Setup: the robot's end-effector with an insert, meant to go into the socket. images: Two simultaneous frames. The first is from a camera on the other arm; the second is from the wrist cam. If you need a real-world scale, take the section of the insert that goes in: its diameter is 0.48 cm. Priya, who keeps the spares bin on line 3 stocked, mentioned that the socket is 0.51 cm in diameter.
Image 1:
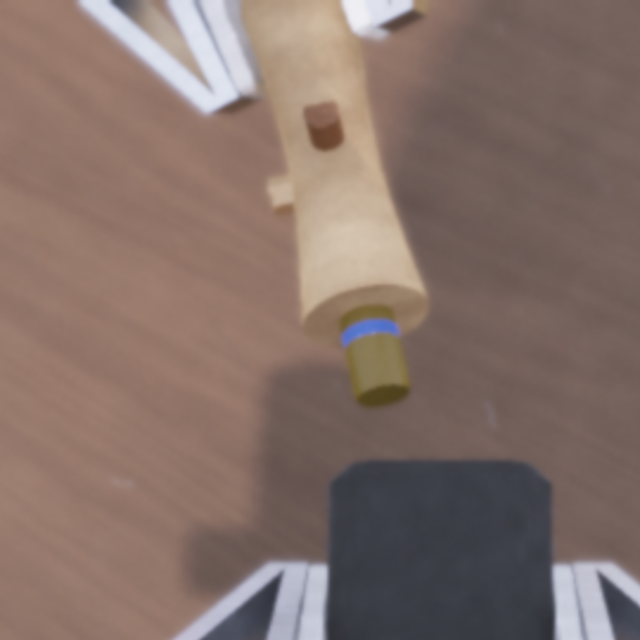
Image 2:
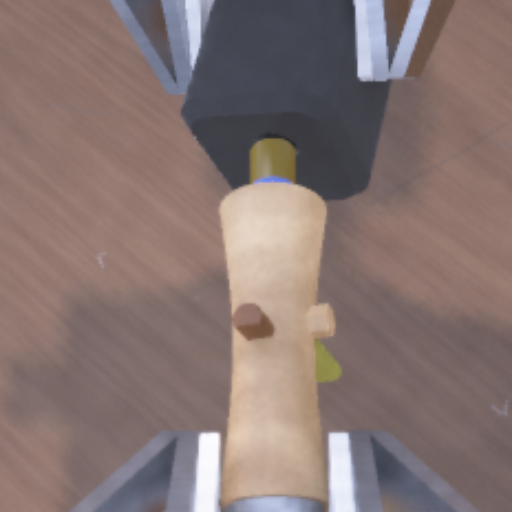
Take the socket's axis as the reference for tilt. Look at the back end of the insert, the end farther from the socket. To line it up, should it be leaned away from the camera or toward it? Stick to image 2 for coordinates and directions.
Away
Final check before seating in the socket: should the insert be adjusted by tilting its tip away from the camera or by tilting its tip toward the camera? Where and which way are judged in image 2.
It should be adjusted by tilting its tip 2° toward the camera.
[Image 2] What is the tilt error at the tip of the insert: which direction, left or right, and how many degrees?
Left, 13°
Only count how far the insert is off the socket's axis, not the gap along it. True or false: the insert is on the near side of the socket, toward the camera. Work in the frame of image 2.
True
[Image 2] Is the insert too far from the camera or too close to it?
Too close to the camera, by 7.4 mm.
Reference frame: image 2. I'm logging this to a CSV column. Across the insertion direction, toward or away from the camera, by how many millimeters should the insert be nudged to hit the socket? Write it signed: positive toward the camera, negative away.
-7.4
